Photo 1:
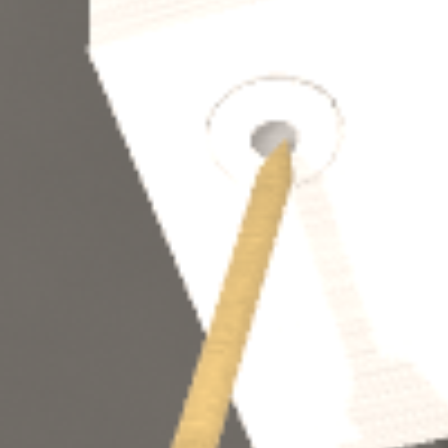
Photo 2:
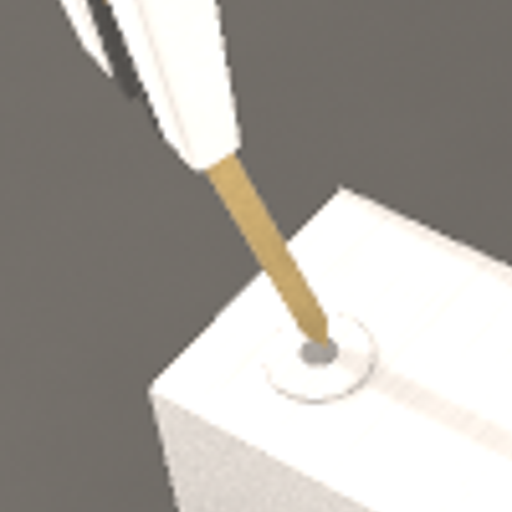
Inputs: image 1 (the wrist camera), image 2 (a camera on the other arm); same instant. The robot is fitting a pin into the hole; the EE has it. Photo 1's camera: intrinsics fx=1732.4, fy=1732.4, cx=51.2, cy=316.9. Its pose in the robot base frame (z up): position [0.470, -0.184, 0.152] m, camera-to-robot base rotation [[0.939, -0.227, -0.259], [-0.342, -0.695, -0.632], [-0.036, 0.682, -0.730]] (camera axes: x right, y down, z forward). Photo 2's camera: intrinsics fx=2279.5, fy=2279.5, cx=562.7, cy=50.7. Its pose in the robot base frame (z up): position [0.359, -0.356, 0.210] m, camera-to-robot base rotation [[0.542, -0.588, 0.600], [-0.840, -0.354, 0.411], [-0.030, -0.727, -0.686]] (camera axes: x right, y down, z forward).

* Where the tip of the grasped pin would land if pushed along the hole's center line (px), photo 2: (326, 347)
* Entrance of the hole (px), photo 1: (274, 139)

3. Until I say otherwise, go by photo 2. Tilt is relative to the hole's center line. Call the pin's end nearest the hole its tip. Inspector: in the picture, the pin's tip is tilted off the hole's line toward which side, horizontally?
Right
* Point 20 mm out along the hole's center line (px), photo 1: (292, 322)
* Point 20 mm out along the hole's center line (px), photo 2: (295, 201)

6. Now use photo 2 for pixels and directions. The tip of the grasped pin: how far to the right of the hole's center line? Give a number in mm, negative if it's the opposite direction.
0.7

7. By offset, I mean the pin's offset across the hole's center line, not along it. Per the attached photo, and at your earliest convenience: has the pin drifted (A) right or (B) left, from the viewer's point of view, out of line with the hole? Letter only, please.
A
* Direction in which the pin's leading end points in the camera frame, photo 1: [0.27, -0.68, 0.68]

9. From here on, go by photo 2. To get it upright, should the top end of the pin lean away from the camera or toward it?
away

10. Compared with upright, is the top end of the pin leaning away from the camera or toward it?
toward
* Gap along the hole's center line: 0.2 mm
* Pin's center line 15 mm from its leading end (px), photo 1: (245, 274)
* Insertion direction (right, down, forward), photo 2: [0.03, 0.73, 0.69]
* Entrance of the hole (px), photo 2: (319, 351)
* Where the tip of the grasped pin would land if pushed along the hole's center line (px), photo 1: (285, 140)
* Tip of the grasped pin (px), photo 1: (285, 141)
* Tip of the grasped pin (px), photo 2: (326, 345)
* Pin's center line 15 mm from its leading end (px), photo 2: (277, 261)
